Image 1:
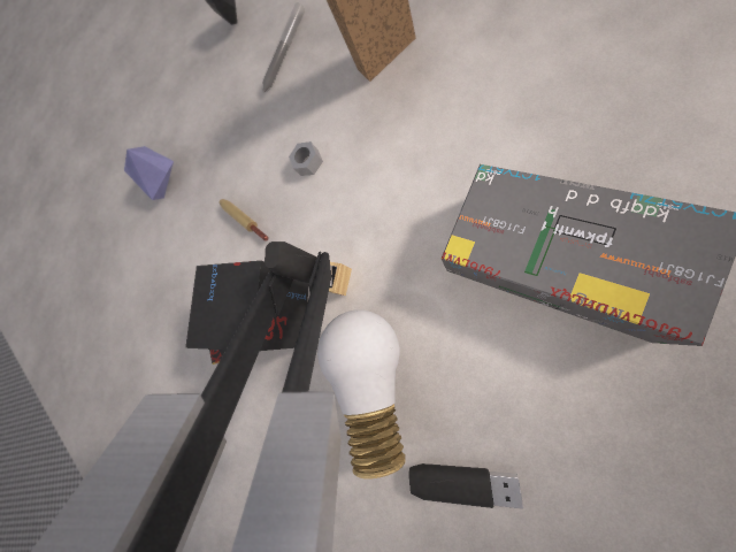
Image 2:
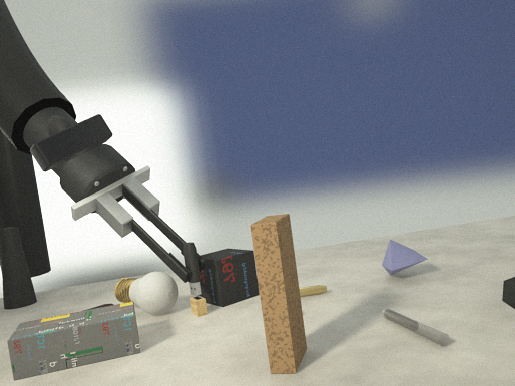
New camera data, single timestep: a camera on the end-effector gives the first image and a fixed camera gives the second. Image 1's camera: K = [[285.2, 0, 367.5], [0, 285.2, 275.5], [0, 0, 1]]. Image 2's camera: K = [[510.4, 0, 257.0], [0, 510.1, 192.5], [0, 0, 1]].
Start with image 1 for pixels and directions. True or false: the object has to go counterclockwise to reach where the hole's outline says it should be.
False.
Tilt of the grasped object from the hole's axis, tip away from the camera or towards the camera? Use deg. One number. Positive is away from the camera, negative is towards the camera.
0
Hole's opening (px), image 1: (330, 276)
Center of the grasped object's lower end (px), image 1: (328, 276)
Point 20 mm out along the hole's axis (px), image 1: (312, 269)
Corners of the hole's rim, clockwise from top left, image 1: (329, 265), (336, 266), (331, 287), (324, 286)
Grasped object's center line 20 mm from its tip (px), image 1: (309, 268)
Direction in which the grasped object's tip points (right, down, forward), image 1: [0.35, 0.18, 0.92]
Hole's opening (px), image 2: (197, 297)
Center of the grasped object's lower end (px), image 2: (196, 294)
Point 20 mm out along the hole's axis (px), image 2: (194, 277)
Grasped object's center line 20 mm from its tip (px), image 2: (193, 273)
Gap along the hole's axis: 4 mm
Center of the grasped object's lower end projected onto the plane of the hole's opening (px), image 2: (196, 298)
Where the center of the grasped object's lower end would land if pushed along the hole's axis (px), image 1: (331, 277)
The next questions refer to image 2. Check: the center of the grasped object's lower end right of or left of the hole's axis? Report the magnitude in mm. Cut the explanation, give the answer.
1 mm left
